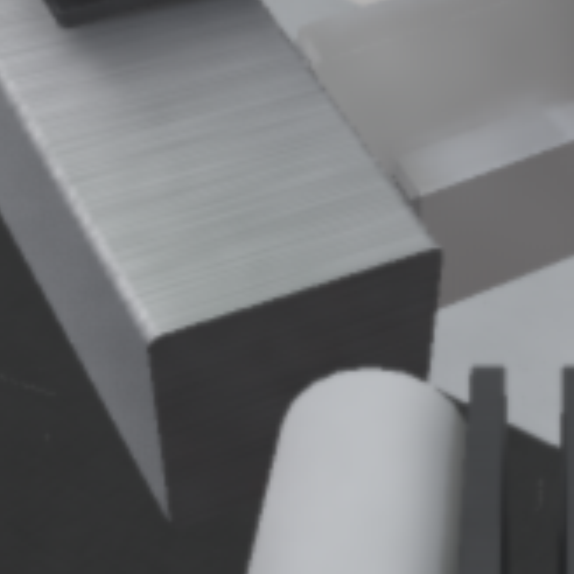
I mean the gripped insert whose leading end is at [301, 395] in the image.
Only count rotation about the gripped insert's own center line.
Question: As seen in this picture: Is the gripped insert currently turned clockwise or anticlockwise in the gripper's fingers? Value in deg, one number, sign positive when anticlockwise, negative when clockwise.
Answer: -4
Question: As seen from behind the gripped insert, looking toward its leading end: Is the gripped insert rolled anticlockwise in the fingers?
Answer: Yes
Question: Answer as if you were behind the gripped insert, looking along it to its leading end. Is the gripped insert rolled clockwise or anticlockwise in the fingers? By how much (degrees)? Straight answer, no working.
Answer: Anticlockwise, 4°
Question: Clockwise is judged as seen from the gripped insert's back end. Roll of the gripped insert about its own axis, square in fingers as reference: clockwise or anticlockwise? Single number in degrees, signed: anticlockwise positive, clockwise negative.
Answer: 4
